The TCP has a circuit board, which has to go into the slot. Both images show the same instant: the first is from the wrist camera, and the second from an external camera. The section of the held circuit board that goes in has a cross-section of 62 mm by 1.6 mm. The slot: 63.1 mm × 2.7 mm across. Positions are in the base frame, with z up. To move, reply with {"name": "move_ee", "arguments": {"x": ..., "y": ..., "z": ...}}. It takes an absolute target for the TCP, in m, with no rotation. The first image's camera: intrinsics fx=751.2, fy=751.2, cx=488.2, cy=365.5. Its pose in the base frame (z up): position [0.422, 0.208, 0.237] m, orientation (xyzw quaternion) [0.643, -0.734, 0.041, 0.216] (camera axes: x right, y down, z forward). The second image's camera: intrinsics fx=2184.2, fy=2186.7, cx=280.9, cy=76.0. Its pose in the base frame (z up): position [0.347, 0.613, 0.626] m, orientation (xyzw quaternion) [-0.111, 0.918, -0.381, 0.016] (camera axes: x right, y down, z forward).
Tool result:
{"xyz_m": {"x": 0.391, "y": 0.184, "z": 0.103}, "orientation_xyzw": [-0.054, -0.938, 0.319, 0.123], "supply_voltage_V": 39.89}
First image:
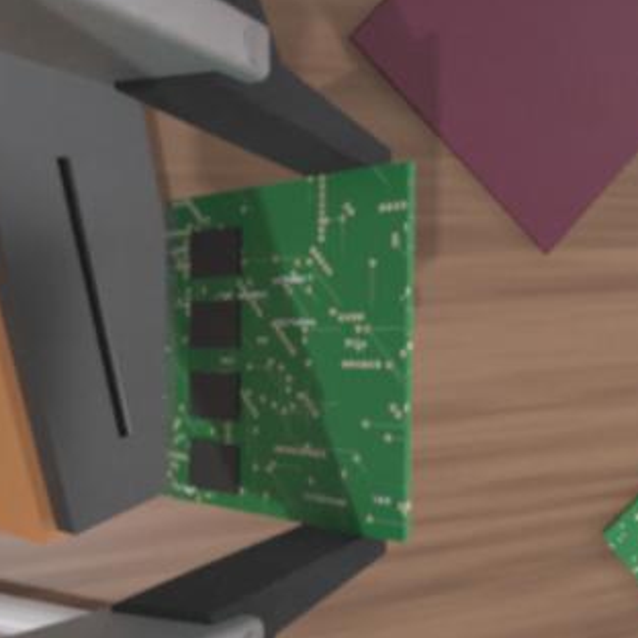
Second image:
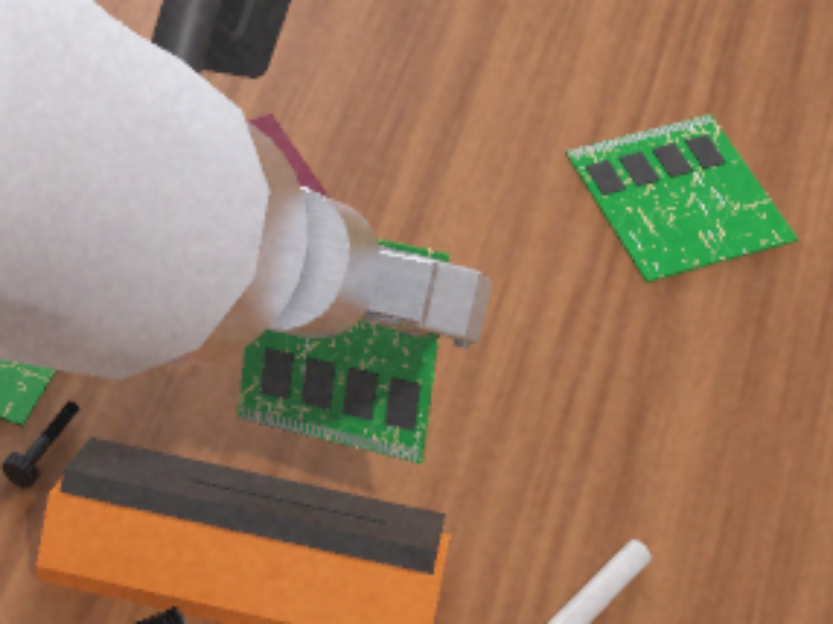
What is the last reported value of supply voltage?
39.89 V
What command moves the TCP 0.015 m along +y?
{"name": "move_ee", "arguments": {"x": 0.391, "y": 0.199, "z": 0.103}}
